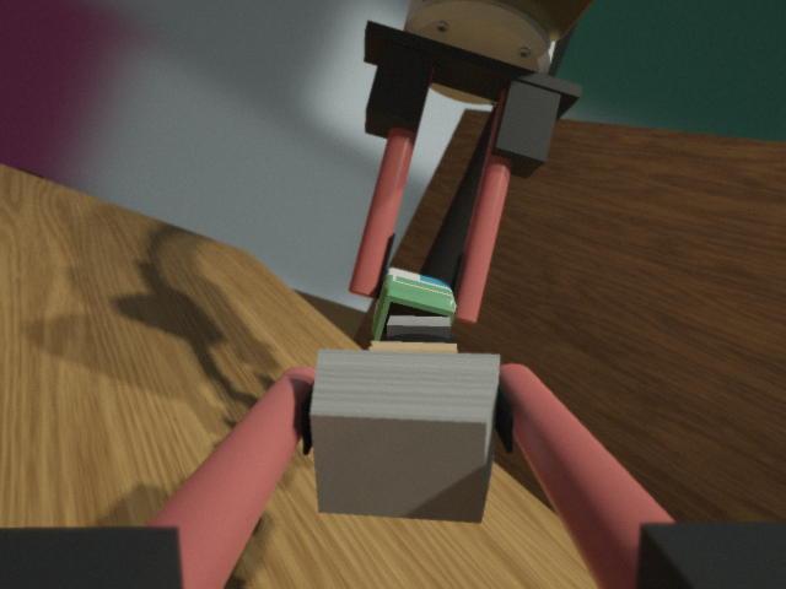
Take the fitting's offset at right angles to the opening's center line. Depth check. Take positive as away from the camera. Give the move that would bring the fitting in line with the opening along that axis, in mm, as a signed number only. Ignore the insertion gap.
+5.4

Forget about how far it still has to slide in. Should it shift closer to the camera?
No

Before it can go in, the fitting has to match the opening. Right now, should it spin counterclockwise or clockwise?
clockwise

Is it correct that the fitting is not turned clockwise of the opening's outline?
Yes

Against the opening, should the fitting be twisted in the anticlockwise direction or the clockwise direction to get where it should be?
clockwise

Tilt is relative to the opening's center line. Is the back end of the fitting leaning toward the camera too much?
Yes

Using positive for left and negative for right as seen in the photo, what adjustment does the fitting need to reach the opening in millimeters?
+2.0 mm

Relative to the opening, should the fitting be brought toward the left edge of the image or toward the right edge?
It should be brought toward the left edge.

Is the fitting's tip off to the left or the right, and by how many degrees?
The right, 5.3°
